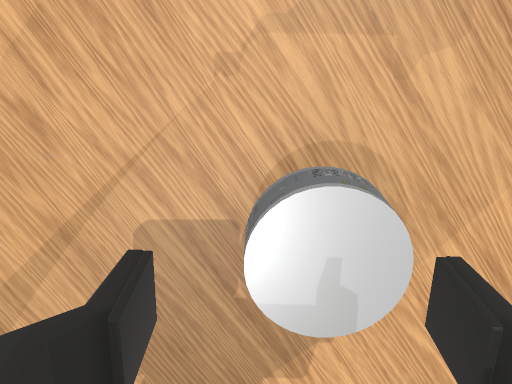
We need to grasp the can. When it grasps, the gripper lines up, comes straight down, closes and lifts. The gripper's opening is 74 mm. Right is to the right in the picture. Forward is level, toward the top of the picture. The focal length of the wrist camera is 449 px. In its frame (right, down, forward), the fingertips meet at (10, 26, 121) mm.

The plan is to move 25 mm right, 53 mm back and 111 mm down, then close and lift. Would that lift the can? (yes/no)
no
